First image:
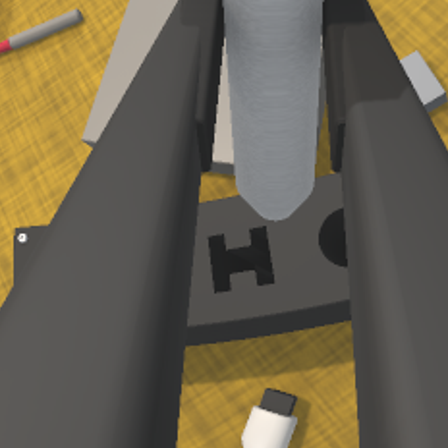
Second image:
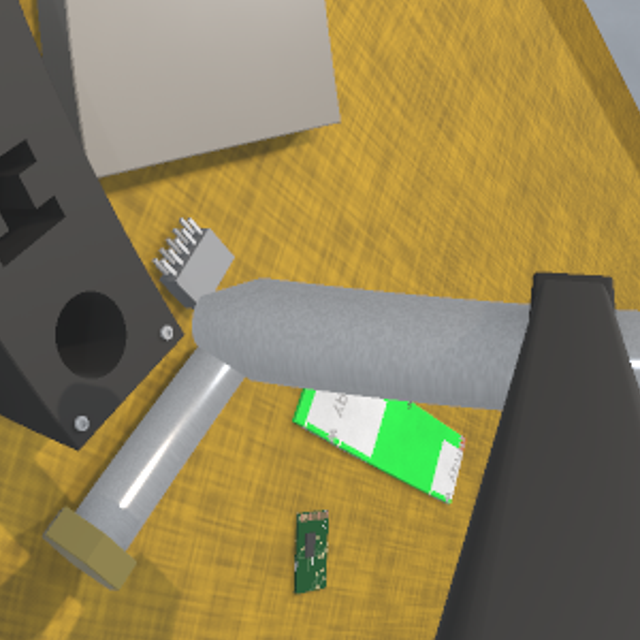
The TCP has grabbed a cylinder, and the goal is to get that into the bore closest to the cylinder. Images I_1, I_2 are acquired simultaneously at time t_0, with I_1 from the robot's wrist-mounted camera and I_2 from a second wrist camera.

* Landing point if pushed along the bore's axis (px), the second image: (73, 301)
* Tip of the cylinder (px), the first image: (275, 205)
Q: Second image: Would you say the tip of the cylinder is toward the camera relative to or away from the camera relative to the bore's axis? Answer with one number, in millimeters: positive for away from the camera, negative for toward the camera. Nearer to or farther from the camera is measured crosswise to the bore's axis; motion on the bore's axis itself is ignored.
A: -7.1
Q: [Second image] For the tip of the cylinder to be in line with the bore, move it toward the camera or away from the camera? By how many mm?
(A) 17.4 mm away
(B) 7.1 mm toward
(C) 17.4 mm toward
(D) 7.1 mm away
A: D
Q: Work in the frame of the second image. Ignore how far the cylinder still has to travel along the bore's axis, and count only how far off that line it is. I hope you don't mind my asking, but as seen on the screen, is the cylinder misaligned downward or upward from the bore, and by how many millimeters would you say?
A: Upward, 7.9 mm
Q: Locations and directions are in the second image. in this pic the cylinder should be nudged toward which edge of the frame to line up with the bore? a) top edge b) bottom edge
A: b
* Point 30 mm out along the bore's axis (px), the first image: (331, 218)
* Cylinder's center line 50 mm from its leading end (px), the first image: (273, 89)
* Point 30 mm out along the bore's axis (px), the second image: (155, 348)
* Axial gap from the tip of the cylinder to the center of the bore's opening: 55.6 mm
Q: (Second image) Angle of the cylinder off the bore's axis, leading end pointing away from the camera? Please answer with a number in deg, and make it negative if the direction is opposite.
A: -25
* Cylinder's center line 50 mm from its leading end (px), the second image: (435, 350)
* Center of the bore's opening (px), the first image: (350, 236)
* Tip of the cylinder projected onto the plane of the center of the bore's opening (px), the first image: (321, 241)
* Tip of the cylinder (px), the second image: (203, 321)
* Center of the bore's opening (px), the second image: (91, 335)
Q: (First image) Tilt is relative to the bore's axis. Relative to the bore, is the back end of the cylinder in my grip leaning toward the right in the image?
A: Yes
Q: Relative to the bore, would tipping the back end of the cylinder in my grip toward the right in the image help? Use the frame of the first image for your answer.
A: No
